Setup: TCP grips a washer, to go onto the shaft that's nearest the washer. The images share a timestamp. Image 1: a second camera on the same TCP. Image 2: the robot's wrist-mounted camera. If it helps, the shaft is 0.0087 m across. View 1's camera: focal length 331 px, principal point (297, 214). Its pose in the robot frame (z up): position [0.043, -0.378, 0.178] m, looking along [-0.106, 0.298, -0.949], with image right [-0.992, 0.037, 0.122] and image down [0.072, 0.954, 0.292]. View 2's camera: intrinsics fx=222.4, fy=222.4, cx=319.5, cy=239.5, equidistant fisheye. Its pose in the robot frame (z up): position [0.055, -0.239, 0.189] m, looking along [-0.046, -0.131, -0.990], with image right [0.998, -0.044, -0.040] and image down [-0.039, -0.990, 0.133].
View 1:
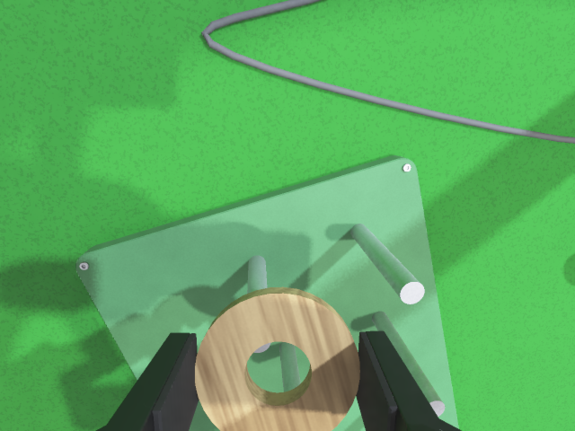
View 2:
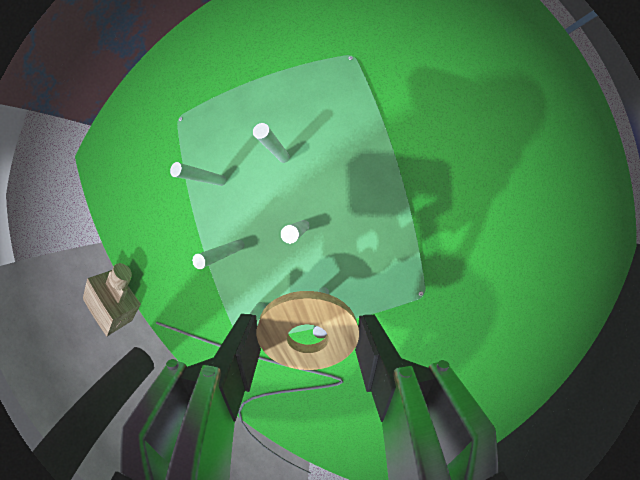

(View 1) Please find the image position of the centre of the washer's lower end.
(278, 362)

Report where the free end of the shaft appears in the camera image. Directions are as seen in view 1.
(257, 342)

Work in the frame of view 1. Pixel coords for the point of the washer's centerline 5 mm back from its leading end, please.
(278, 371)

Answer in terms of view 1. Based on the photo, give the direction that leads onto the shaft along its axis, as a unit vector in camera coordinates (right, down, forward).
[-0.12, -0.29, 0.95]

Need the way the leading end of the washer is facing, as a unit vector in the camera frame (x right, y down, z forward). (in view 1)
[-0.04, -0.09, 1.00]

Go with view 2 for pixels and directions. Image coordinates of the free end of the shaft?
(320, 332)

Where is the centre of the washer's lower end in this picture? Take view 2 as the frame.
(307, 331)

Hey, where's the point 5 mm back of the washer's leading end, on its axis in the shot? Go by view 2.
(307, 337)

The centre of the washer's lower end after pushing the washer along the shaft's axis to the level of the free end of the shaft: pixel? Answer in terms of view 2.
(308, 325)

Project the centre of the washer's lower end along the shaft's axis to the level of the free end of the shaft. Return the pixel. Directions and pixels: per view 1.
(277, 350)

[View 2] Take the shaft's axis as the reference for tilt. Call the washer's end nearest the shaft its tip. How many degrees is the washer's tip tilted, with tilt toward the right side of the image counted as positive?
-6°

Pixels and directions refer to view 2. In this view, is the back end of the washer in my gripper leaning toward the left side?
No

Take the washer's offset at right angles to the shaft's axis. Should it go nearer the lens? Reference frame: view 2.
No

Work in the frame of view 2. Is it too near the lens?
Yes

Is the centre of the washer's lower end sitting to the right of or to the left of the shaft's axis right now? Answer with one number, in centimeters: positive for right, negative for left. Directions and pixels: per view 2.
-0.70

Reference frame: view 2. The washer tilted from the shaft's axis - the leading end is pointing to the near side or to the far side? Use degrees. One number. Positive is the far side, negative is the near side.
-12

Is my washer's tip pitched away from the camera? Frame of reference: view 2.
No.

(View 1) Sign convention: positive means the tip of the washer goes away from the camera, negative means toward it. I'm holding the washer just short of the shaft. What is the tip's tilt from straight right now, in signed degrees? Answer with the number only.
12

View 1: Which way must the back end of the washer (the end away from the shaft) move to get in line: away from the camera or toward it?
Away from the camera

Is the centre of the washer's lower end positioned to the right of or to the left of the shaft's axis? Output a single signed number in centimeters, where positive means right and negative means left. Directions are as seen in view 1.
+0.65

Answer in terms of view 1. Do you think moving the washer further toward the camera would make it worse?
No

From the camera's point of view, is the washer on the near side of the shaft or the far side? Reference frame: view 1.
The far side.
